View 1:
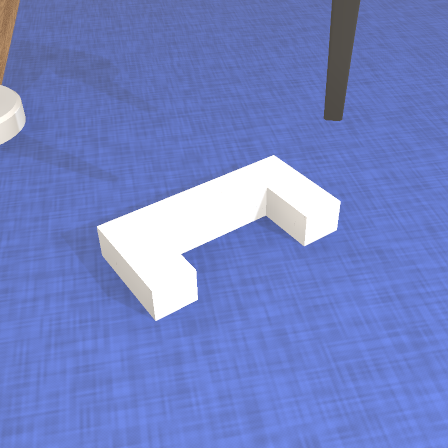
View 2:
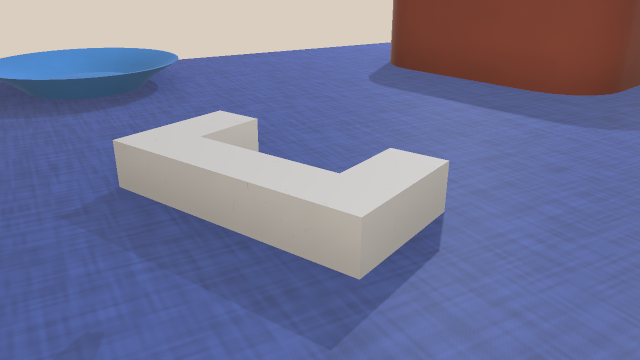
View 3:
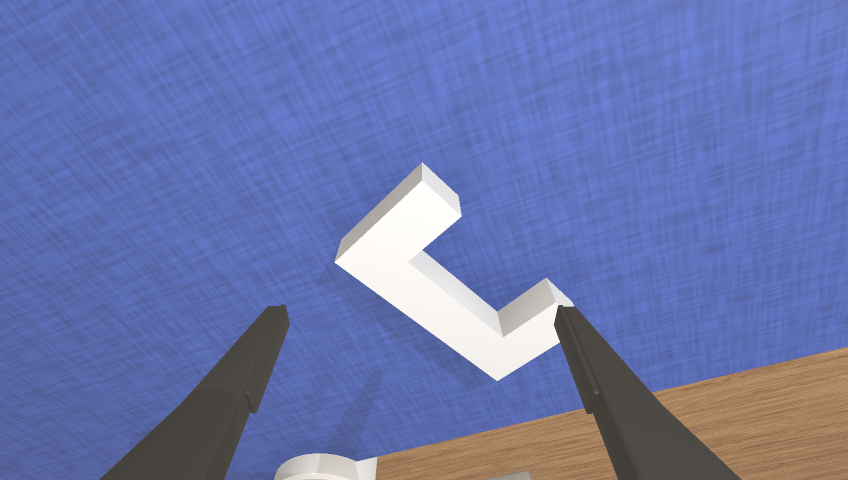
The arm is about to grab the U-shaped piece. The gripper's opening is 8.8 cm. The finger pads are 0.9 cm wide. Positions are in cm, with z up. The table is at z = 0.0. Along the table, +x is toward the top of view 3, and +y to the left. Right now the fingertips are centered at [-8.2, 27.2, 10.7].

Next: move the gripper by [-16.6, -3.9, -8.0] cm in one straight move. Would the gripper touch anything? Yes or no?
No
